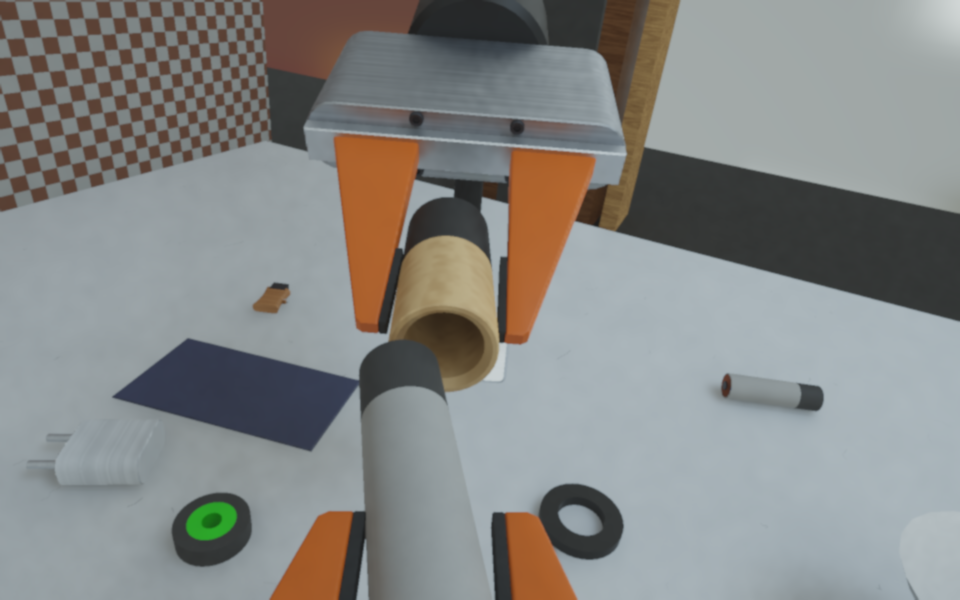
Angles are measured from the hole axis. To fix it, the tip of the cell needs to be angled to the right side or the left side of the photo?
It needs to be angled to the right side.
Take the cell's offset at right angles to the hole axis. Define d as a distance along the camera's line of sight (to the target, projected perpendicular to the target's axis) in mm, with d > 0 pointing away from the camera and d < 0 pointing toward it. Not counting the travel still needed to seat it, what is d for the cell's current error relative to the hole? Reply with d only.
4.5
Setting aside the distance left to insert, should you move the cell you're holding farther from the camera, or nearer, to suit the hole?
Nearer
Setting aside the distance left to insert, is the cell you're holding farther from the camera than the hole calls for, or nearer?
Farther
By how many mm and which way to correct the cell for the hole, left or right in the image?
9.8 mm right
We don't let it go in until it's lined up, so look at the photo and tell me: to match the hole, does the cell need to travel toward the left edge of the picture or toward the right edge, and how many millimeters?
Toward the right edge, 9.8 mm
